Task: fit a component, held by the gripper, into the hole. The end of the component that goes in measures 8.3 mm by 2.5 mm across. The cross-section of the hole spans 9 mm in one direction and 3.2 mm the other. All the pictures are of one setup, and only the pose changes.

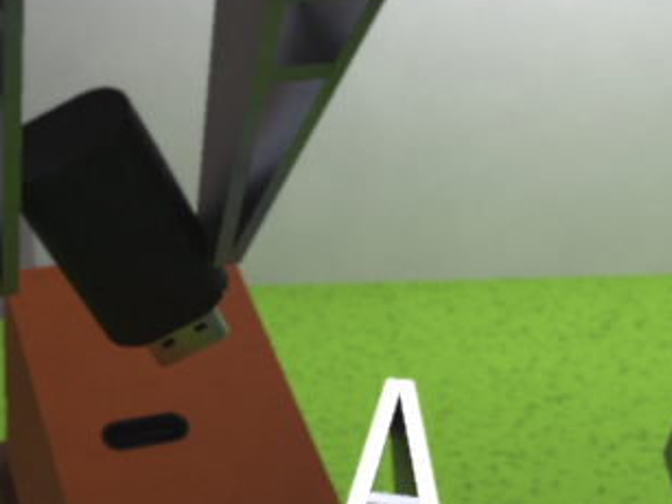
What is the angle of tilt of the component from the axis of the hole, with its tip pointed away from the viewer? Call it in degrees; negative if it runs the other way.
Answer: 5
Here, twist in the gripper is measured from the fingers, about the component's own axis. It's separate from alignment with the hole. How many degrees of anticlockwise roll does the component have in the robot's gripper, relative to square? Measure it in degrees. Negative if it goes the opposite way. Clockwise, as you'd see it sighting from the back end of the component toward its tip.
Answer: -1
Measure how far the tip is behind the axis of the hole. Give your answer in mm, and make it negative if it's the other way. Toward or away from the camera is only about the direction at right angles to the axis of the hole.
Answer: 2
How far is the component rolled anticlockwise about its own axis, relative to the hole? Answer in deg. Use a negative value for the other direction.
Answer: 0
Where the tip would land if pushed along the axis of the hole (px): (182, 423)
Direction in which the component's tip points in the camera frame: [0.36, 0.57, 0.74]

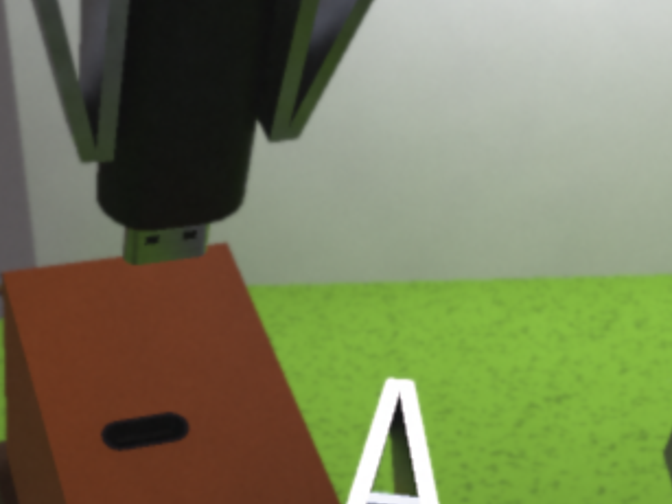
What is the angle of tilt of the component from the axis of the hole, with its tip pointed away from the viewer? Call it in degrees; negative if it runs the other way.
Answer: 0
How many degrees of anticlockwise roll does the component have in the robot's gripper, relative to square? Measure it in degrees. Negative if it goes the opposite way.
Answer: 0
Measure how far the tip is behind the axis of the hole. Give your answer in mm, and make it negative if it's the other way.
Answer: 0
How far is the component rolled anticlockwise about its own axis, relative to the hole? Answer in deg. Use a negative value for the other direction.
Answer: 0
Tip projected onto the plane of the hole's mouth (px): (145, 431)
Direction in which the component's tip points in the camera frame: [-0.10, 0.64, 0.76]

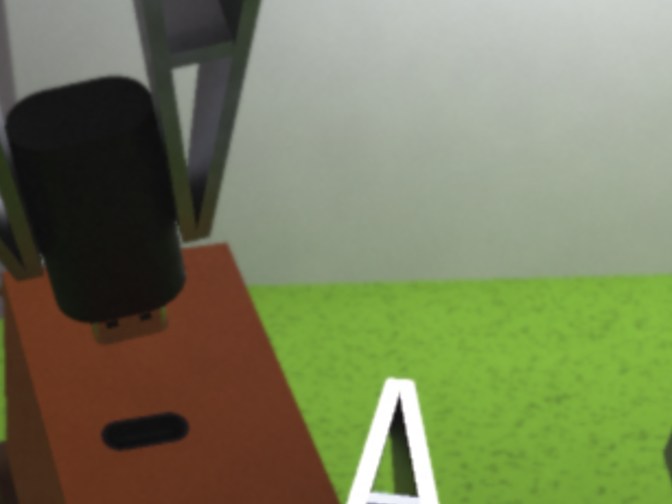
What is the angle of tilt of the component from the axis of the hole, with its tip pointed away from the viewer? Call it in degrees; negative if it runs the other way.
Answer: 4
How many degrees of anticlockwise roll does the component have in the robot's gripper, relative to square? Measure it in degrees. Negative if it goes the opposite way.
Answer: 0
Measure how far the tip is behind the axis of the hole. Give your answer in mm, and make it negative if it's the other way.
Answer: 6
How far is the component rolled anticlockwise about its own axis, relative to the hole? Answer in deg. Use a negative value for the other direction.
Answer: -5
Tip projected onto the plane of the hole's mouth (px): (126, 389)
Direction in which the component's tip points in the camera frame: [0.11, 0.59, 0.80]

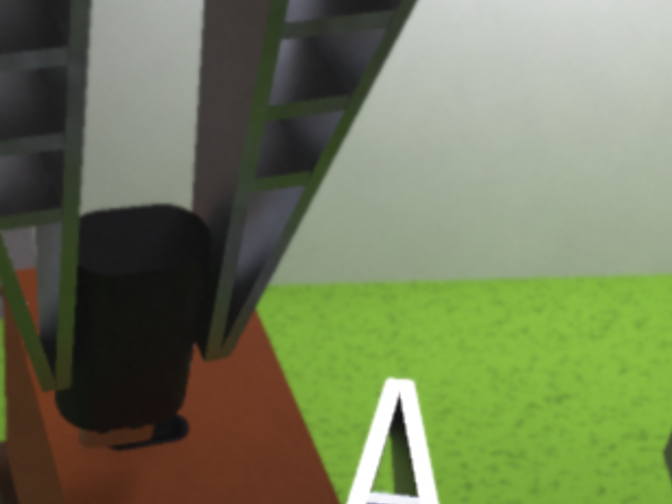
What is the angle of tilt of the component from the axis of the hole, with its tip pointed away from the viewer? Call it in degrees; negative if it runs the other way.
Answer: 3
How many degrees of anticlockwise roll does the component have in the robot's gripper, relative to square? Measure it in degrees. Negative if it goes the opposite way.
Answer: -4
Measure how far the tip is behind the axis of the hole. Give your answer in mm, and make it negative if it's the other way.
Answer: -2
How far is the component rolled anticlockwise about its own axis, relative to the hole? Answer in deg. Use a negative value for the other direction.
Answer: -1
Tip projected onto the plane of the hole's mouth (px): (115, 444)
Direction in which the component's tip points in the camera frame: [-0.12, 0.60, 0.79]

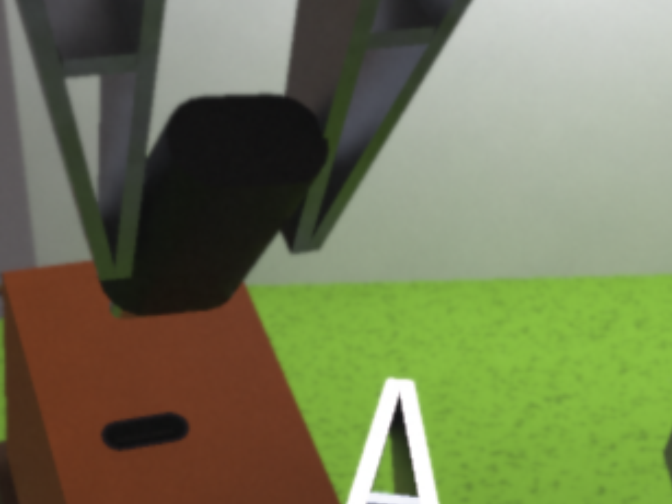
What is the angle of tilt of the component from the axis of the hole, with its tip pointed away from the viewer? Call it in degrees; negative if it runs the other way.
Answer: 18
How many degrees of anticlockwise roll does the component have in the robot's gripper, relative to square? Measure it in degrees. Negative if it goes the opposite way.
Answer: -1
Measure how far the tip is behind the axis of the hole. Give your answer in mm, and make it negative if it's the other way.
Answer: -1
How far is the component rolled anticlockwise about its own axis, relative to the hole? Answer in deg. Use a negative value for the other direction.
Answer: 0
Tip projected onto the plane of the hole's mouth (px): (135, 438)
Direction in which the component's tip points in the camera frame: [-0.29, 0.35, 0.89]

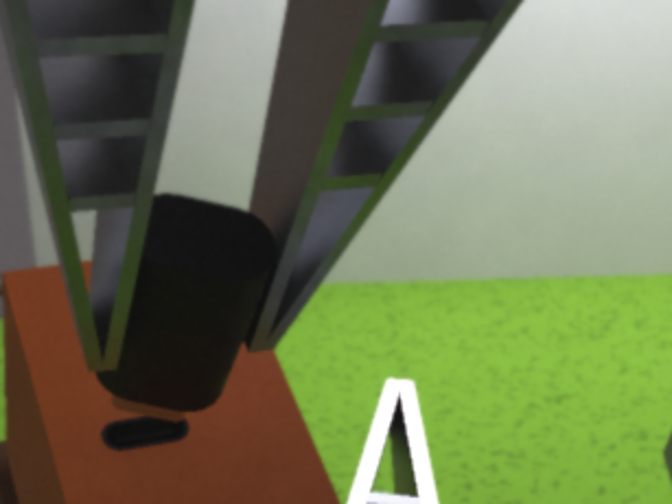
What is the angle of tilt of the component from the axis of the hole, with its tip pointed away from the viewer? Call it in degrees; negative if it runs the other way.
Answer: 10
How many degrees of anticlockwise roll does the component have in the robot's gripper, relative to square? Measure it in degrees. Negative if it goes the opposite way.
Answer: -22
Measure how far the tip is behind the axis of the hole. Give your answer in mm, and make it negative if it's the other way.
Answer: 0
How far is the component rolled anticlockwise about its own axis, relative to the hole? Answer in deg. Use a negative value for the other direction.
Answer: -23
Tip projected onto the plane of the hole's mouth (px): (145, 433)
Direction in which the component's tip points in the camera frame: [-0.19, 0.49, 0.85]

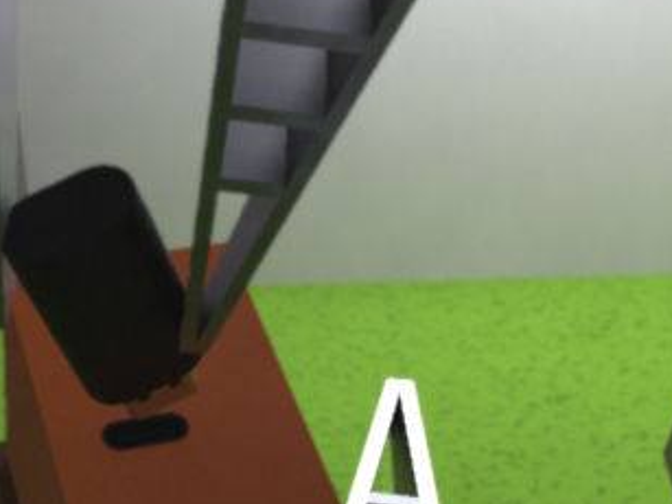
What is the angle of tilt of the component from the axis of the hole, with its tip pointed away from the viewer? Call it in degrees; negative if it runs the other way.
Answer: 7
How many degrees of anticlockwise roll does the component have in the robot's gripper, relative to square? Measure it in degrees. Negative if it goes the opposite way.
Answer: 26
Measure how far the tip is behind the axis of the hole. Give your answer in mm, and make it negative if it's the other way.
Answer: 1
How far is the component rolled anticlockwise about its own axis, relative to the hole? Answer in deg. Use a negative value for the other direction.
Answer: 4
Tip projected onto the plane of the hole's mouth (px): (161, 427)
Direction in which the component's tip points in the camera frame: [0.26, 0.55, 0.80]

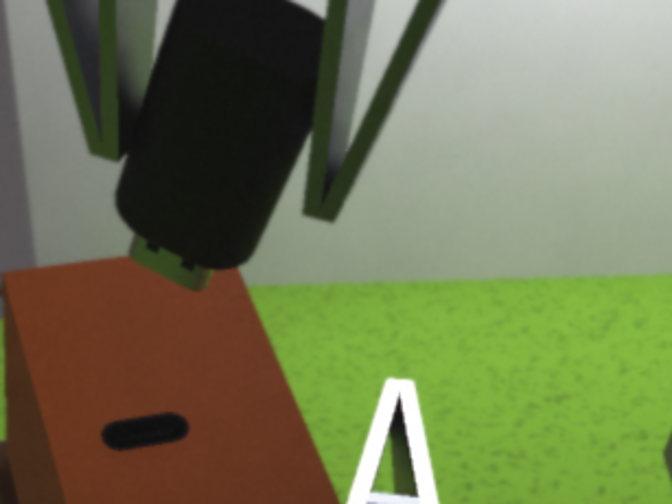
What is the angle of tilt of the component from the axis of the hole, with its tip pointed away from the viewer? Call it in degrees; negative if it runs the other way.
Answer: 7
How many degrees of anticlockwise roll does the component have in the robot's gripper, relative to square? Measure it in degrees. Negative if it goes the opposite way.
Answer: -1
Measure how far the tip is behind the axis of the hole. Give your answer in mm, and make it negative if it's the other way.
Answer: -1
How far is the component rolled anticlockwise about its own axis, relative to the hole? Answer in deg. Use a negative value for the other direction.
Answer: -39
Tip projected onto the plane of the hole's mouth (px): (148, 440)
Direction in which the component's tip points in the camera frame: [-0.25, 0.52, 0.81]
